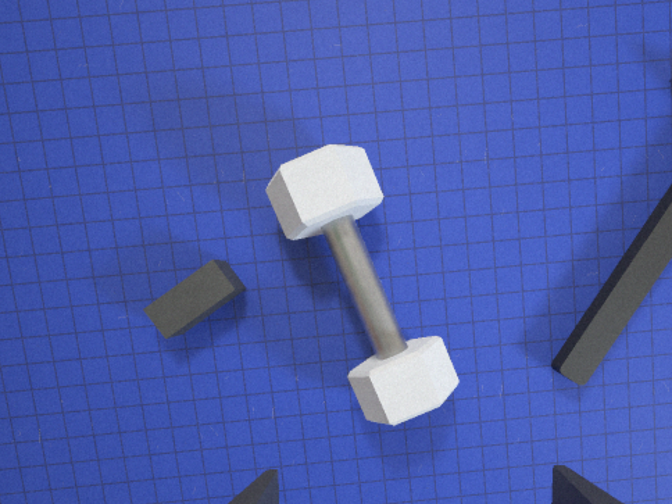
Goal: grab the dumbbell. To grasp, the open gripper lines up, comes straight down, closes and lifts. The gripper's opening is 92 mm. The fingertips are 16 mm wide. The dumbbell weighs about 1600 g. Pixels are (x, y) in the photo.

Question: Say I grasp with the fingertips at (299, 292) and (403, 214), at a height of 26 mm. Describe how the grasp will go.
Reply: It swings in the fingers, since they grip too far from its center of mass.
